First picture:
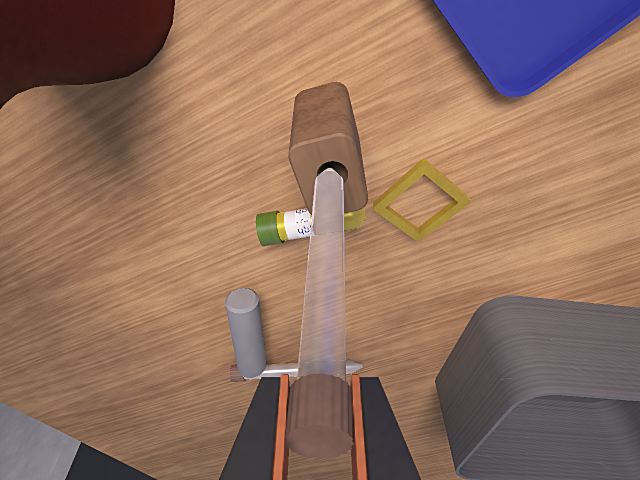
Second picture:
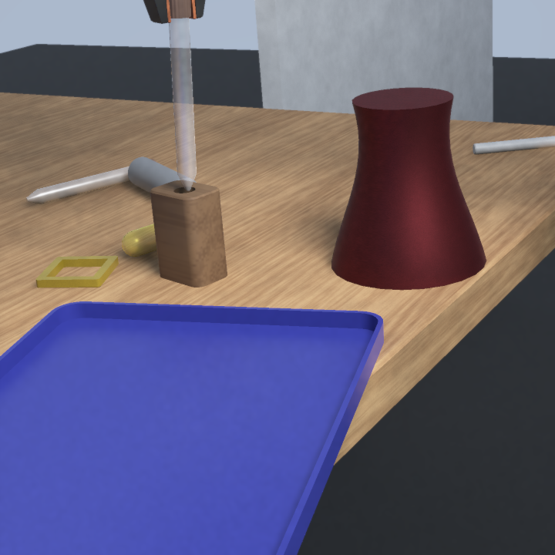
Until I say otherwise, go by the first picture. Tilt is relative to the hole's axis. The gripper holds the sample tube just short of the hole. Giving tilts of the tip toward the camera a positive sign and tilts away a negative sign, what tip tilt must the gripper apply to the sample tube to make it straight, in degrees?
+2°
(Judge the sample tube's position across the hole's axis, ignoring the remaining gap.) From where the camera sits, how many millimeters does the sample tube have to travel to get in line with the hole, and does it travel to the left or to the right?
1.0 mm, to the right
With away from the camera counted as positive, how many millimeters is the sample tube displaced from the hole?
-2.1 mm
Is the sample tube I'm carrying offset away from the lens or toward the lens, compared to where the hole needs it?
It's offset toward the lens.
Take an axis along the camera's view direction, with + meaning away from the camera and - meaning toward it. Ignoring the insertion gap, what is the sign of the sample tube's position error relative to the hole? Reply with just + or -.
-
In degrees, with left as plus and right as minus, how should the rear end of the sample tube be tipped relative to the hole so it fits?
-2°
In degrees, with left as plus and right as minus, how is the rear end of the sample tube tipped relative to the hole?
+2°
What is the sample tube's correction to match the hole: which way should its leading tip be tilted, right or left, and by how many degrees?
Left, 2 degrees
